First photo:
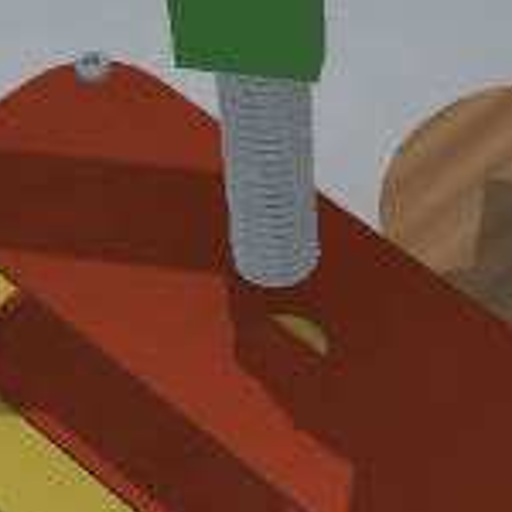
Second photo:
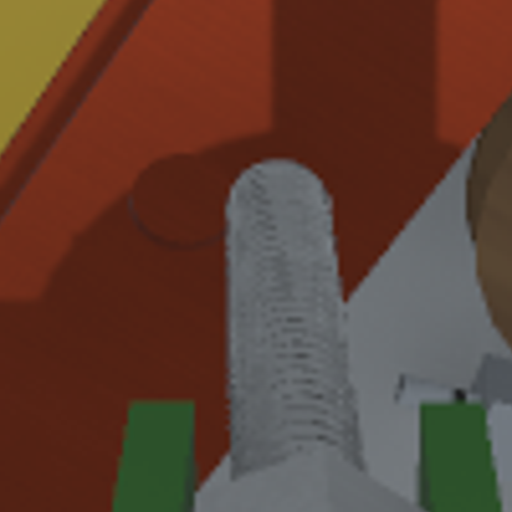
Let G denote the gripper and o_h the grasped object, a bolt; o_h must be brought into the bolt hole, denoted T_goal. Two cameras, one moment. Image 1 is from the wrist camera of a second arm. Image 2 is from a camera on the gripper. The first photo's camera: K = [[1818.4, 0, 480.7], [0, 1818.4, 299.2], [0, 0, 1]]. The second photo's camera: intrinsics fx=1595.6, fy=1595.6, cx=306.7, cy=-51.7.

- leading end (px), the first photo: (275, 256)
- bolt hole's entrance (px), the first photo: (279, 343)
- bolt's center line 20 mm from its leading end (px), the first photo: (268, 153)
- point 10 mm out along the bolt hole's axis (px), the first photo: (276, 298)
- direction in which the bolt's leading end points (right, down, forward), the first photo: [-0.04, 0.65, 0.76]
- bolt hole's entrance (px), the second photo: (183, 203)
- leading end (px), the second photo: (277, 204)
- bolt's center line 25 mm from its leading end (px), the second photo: (286, 325)
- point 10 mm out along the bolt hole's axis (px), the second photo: (177, 246)
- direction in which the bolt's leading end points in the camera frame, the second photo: [-0.05, -0.33, 0.94]
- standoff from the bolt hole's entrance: 0.47 cm
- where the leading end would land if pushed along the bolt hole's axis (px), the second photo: (278, 185)
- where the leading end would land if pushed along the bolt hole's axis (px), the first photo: (277, 277)
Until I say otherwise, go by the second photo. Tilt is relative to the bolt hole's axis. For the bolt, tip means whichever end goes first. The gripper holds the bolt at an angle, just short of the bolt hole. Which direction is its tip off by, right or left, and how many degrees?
Left, 3.0 degrees
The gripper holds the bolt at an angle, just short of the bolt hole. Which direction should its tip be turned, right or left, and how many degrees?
Right, 3.0 degrees
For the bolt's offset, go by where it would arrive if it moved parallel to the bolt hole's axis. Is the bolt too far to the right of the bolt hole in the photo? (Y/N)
Y
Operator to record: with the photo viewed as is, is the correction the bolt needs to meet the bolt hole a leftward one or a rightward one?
Leftward
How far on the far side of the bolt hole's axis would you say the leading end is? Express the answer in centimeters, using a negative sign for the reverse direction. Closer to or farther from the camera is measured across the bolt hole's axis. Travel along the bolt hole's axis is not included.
-0.35
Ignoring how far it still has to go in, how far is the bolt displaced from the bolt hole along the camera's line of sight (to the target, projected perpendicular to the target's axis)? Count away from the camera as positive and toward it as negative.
-3.5 mm
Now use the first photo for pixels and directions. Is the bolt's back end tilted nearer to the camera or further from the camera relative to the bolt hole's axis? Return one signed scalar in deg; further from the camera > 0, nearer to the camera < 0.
3.0
